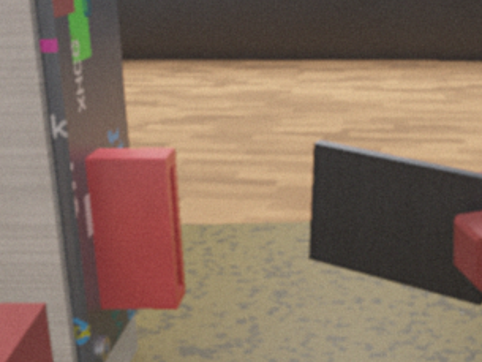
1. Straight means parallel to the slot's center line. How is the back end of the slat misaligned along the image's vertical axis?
Tilted down
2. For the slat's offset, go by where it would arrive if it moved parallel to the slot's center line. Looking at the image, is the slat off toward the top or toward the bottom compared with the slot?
It's off toward the top of the image.
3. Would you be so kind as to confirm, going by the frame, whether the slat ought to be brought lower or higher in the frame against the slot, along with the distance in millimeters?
Lower, 6 mm
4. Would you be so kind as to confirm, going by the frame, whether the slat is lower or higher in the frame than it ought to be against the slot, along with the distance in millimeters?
Higher, 6 mm
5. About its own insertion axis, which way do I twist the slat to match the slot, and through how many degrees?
Clockwise, through 4 degrees.
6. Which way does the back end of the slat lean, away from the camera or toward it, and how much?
Toward the camera, 23 degrees.
